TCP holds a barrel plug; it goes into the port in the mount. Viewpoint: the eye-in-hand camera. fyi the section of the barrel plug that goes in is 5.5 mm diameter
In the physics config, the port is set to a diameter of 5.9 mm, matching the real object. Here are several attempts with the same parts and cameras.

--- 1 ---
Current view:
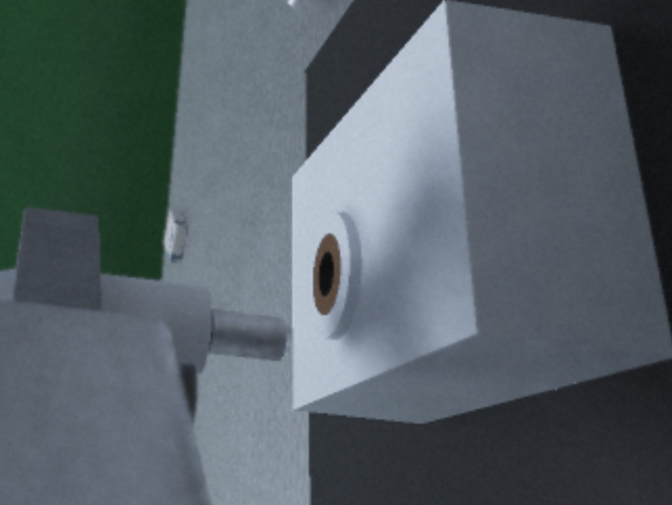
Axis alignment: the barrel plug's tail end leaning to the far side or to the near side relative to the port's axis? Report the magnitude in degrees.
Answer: 0.0°
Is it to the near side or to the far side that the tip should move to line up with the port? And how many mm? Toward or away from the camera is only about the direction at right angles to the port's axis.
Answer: 1.8 mm to the far side
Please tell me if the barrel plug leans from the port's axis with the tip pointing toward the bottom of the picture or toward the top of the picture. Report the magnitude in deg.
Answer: 0.0°
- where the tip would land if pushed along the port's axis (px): [326, 344]
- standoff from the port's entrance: 5.3 mm

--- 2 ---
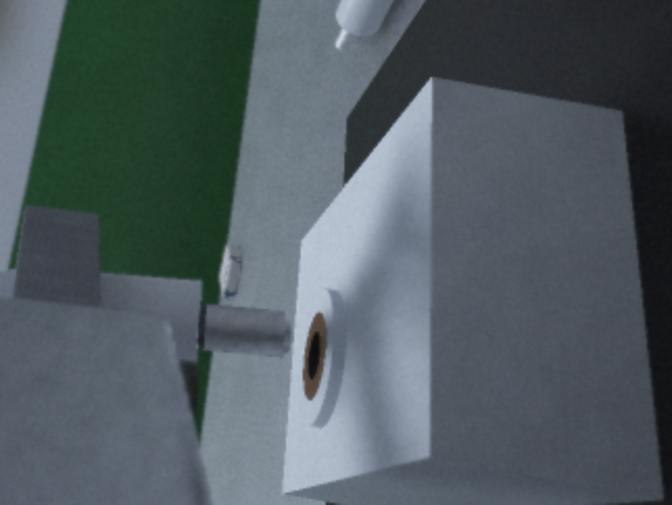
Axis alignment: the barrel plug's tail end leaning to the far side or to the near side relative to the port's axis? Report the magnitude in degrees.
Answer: 7.1° to the far side
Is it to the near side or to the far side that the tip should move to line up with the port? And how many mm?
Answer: 3.7 mm to the far side
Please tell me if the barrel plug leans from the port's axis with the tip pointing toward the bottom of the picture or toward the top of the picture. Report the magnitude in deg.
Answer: 5.0° up
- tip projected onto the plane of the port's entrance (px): [323, 340]
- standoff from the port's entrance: 4.1 mm

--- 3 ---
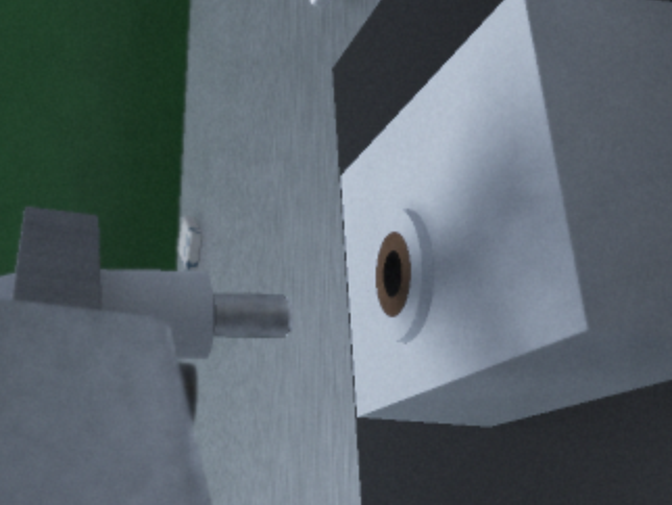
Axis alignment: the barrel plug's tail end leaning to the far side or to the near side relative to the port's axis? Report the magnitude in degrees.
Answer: 0.3° to the near side
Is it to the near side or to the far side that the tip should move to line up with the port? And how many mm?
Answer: 3.9 mm to the near side
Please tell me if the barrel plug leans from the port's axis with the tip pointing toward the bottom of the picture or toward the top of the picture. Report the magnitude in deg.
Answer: 4.0° up
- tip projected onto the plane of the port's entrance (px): [378, 323]
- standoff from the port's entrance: 12.1 mm

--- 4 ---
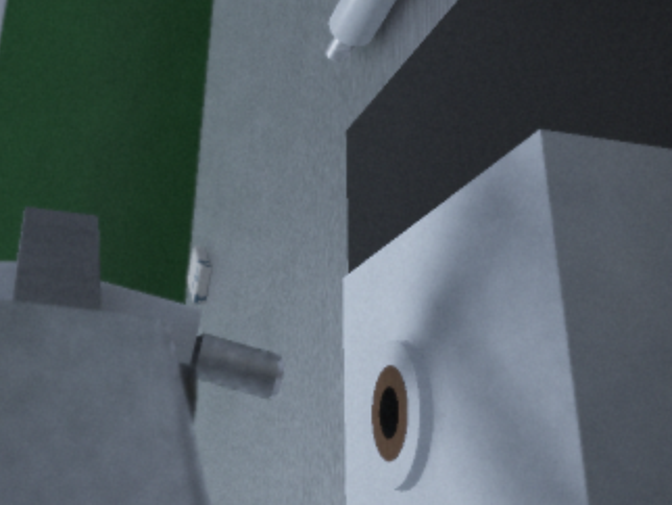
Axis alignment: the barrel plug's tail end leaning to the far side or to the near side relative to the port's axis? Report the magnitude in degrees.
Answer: 8.9° to the far side
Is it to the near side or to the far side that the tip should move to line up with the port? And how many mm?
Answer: 3.0 mm to the near side
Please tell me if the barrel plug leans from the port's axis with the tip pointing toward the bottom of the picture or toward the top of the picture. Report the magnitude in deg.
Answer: 8.7° down
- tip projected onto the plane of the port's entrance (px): [380, 391]
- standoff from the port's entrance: 12.5 mm

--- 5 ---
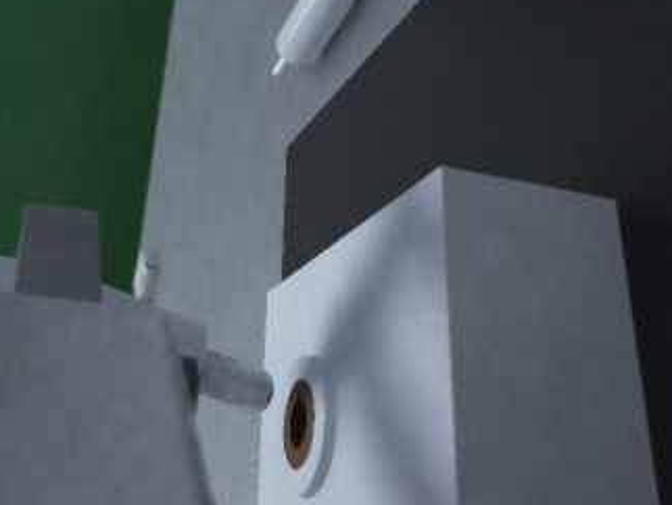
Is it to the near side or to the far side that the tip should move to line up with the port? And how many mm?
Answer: 3.0 mm to the near side
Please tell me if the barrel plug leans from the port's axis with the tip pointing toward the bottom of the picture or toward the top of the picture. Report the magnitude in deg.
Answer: 11.2° down
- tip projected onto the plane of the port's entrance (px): [292, 399]
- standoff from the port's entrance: 3.4 mm
